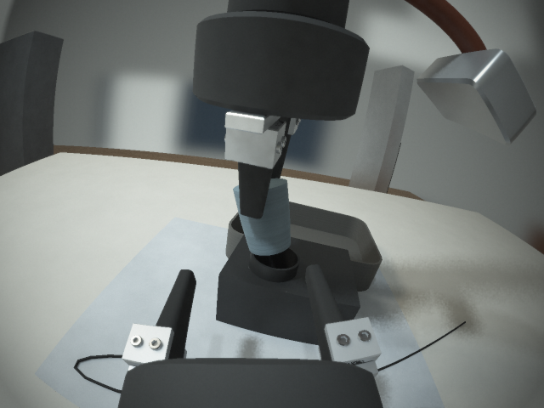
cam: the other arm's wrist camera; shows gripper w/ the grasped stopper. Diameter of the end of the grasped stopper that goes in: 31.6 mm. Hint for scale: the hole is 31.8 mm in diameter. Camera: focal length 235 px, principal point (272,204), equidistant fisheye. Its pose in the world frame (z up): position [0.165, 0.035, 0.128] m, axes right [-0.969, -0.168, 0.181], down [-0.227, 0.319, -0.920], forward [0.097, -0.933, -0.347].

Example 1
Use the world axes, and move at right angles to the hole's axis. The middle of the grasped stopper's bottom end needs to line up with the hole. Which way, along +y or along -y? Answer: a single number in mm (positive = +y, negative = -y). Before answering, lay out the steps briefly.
Move right ≈ 5.5 mm, along [-1.00, -0.05, 0.00]
Move farther from the camera ≈ 5.4 mm, along [0.05, -1.00, 0.00]
y: 5.5 × -0.05 + 5.4 × -1.0 = -5.7 mm
Answer: -5.7
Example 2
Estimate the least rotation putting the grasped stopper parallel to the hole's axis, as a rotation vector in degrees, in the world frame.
[-1, -19, 0]
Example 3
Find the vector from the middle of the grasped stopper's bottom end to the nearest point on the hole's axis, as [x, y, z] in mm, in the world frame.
[-5.2, -5.7, 0.0]
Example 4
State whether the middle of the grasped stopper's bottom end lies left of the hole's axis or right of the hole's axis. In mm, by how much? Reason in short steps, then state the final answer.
Bottom at (269,245), hole at (275,255)
Gap along the axis ≈ 10.0 mm
Pushed straight in, it lands at (267,257)
Its miss has a component of 7.9 px left
Scale that way ≈ 1.45 px/mm
Offset = 7.9 / 1.45 = 5.4 mm
Answer: 5.4 mm left
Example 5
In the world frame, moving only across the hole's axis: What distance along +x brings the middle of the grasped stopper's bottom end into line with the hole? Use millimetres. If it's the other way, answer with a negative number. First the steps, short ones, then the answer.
Move right ≈ 5.5 mm, along [-1.00, -0.05, 0.00]
Move farther from the camera ≈ 5.4 mm, along [0.05, -1.00, 0.00]
x: 5.5 × -1.0 + 5.4 × 0.05 = -5.2 mm
Answer: -5.2
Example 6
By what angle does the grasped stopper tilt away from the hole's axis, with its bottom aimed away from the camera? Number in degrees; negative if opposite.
-2
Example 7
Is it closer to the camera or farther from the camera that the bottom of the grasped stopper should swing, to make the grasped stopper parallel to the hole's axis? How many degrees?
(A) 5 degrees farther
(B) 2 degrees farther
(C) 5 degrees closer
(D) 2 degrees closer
B
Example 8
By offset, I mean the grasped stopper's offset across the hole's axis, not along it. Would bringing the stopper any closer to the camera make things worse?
Yes
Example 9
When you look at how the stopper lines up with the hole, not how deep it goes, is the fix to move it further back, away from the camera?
Yes
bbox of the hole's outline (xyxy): [253, 243, 297, 268]
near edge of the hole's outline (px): (273,267)
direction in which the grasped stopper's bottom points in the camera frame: [0.14, 0.95, 0.28]
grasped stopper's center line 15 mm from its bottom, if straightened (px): (273,225)
